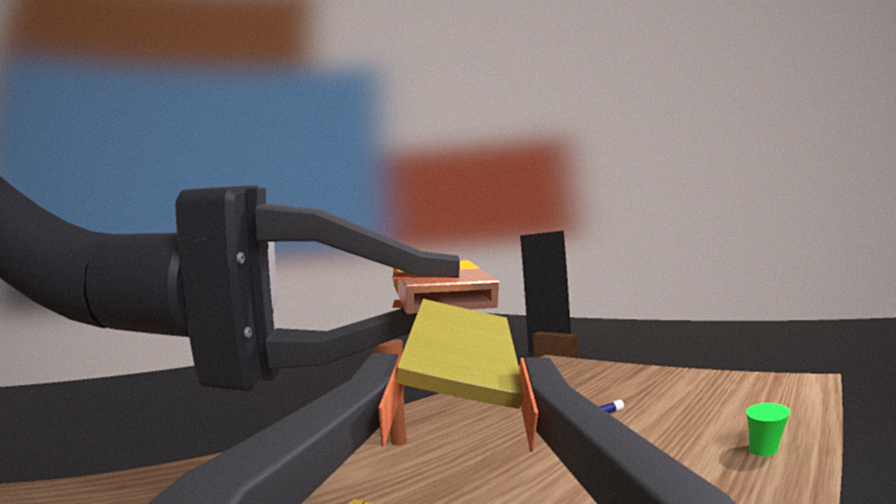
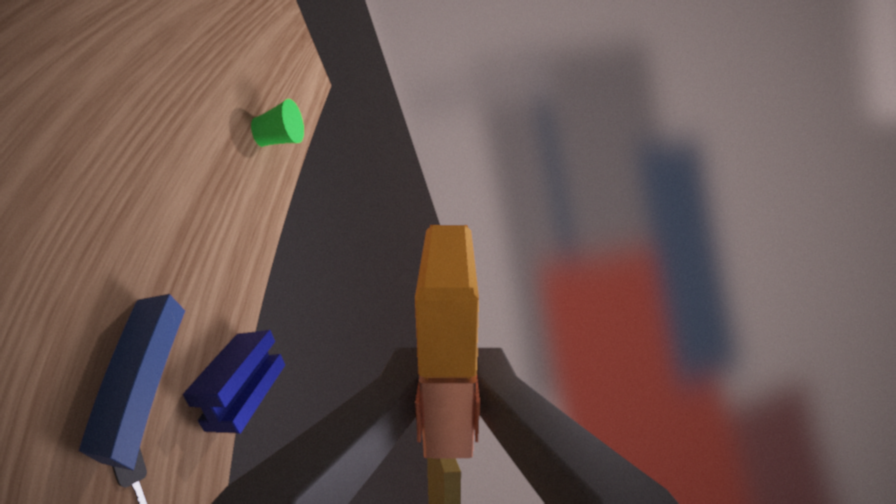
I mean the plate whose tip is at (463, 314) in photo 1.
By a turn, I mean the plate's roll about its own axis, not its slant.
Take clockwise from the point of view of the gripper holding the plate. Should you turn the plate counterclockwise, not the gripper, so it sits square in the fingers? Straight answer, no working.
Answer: Yes
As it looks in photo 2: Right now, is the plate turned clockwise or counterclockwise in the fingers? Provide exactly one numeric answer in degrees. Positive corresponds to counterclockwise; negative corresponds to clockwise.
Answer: +12
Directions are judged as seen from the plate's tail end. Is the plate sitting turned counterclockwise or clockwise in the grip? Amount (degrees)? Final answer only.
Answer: 12° clockwise
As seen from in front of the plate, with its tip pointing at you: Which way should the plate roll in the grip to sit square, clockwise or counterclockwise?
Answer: Clockwise
